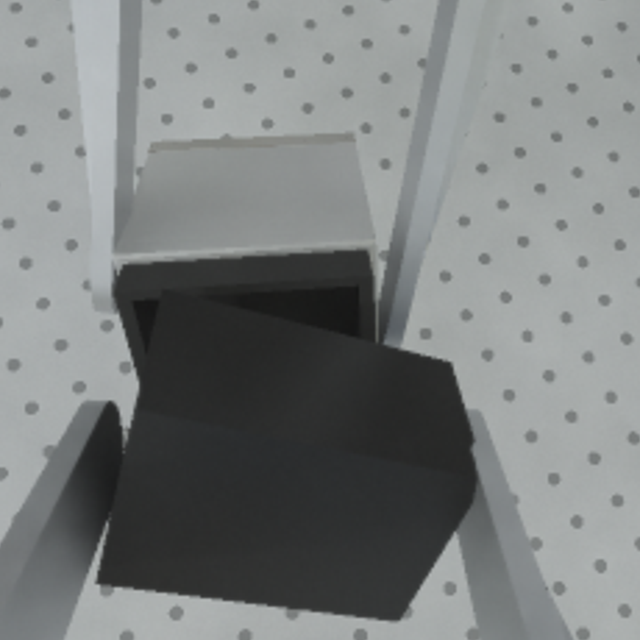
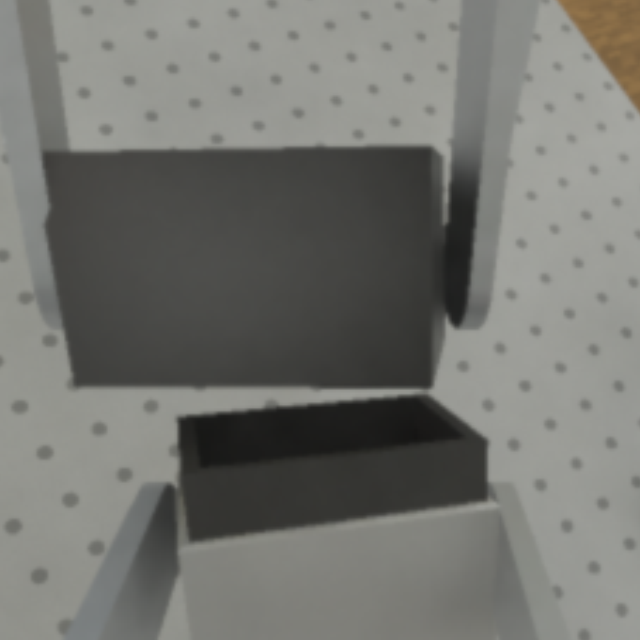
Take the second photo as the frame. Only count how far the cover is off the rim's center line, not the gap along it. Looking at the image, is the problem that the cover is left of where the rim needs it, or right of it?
It's left of it.
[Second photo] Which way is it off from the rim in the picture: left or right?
Left
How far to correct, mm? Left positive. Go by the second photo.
-5.5 mm
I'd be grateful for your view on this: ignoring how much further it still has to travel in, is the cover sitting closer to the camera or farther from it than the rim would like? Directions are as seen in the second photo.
farther
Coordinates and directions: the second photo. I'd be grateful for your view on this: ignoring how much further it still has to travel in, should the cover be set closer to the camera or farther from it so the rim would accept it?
closer
